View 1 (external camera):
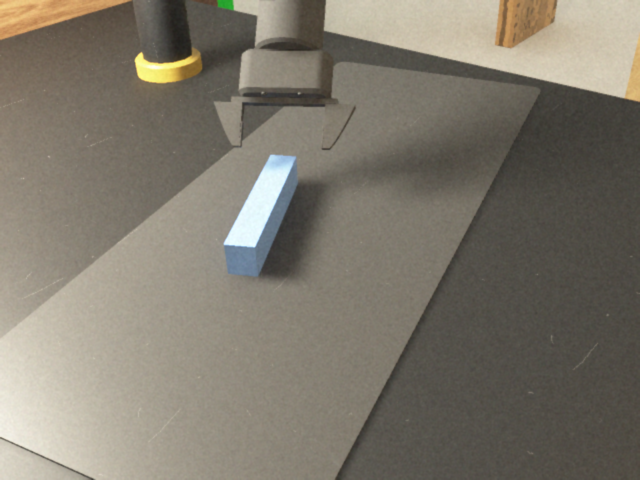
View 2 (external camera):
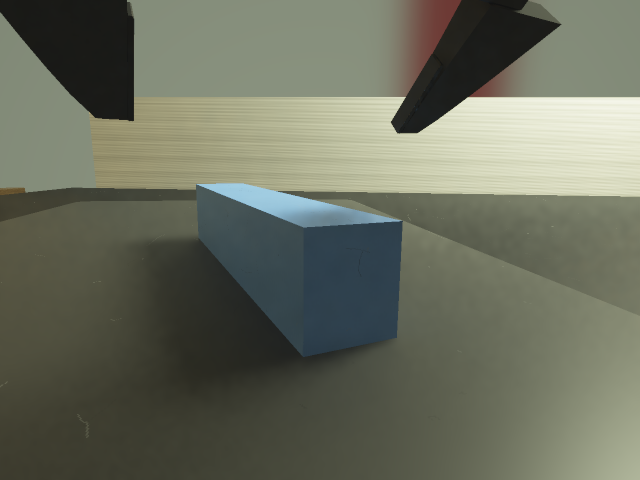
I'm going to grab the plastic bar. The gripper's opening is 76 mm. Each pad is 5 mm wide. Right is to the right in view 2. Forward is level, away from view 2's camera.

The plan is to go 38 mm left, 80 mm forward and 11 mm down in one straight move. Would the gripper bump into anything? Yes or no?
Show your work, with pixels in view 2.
Path of the gripper's tip: (283, 122) to (218, 161)
Height above the table: 54 mm to 43 mm
Nothing is in the way.
Answer: No
